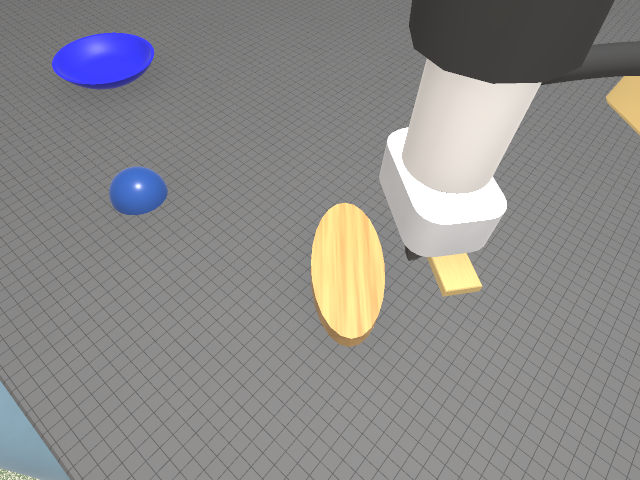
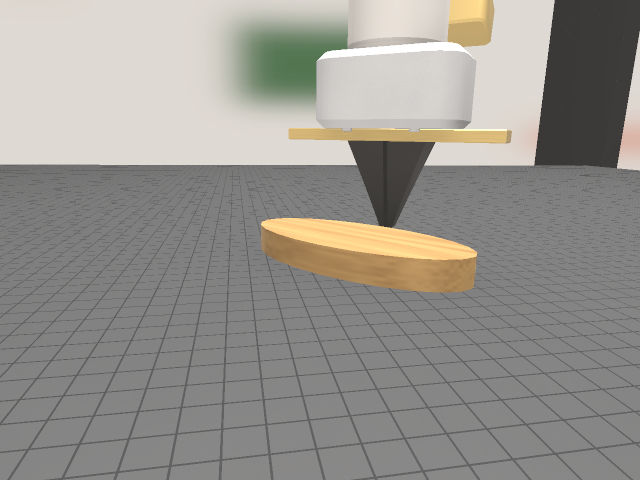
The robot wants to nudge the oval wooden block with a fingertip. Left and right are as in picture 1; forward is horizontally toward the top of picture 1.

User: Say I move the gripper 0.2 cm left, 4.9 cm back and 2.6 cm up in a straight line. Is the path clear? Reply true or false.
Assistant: true
